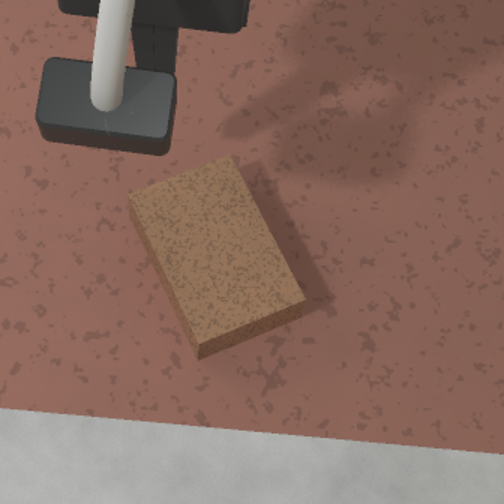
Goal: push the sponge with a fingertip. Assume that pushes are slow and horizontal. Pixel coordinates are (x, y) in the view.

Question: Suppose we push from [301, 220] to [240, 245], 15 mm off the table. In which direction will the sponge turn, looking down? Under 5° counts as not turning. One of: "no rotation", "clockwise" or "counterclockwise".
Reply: no rotation

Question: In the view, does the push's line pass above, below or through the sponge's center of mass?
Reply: Through it
